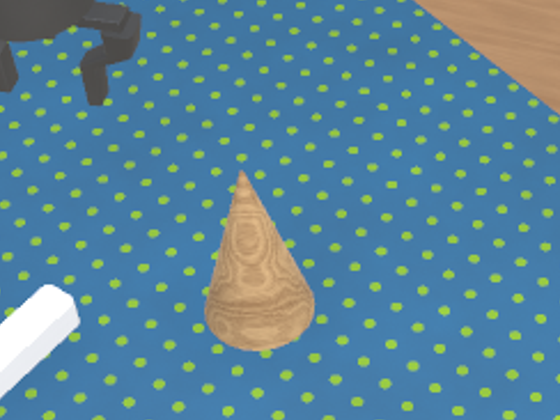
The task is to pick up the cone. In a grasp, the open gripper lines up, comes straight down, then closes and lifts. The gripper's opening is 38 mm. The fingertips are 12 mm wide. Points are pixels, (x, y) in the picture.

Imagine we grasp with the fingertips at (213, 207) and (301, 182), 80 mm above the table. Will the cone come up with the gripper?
No.
